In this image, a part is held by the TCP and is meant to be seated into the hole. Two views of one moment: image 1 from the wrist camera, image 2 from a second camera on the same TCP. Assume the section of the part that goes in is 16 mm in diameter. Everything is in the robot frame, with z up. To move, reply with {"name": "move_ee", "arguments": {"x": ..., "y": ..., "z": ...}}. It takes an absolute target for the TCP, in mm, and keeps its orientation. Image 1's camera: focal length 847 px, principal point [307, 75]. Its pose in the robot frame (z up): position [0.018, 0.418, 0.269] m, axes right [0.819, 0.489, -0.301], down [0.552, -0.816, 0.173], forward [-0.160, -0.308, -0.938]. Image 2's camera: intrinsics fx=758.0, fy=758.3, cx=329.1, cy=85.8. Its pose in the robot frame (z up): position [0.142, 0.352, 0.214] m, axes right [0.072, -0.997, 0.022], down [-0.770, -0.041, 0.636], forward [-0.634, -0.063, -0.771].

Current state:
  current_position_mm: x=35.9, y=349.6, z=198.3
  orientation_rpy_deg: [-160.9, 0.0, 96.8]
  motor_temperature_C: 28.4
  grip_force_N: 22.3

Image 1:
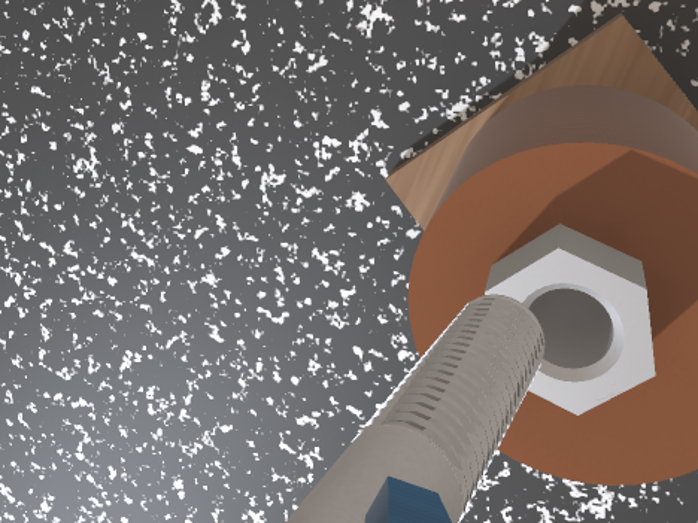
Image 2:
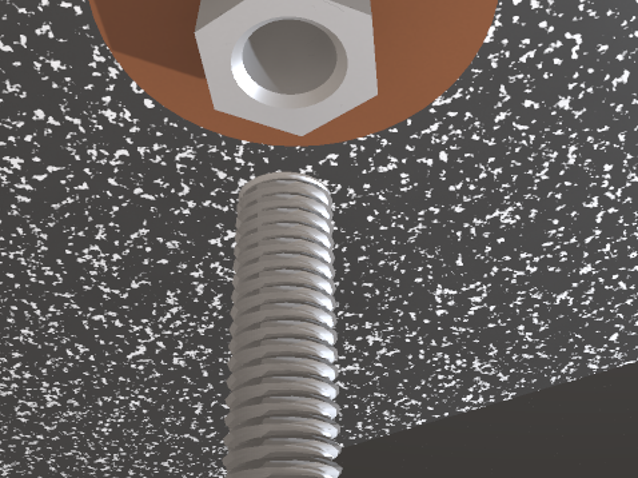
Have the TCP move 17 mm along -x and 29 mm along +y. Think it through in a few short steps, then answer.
Now at x=35.9, y=349.6, z=198.3
Move by x=-17.0, y=29.0, z=0.0
x: 35.9 - 17.0 = 18.9
y: 349.6 + 29.0 = 378.6
z: 198.3 + 0.0 = 198.3
So: {"name": "move_ee", "arguments": {"x": 18.9, "y": 378.6, "z": 198.3}}
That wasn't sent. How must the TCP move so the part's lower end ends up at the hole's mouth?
{"name": "move_ee", "arguments": {"x": 49.2, "y": 349.7, "z": 179.7}}
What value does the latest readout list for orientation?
[-160.9, 0.0, 96.8]
